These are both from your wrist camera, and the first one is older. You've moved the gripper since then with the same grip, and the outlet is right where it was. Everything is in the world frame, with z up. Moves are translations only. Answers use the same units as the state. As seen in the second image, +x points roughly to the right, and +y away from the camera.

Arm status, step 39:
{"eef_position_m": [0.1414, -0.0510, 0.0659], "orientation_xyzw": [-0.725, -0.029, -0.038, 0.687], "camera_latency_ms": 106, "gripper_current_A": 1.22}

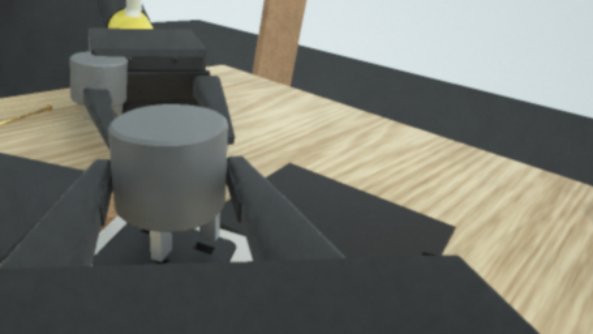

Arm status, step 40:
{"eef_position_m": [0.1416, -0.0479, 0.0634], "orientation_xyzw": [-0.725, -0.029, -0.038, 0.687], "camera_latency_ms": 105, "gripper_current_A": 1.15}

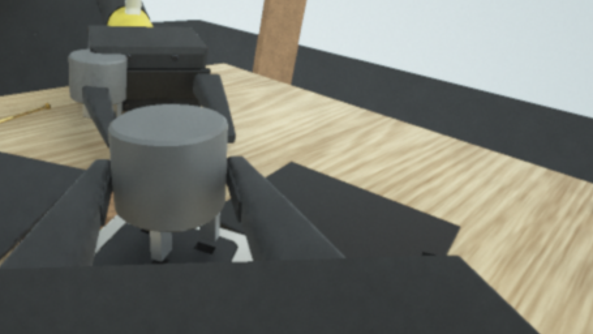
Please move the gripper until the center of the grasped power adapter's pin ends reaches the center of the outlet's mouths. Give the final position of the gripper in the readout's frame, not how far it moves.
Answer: [0.1400, -0.0511, 0.0617]

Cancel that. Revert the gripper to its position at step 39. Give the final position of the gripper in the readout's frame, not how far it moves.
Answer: [0.1414, -0.0510, 0.0659]
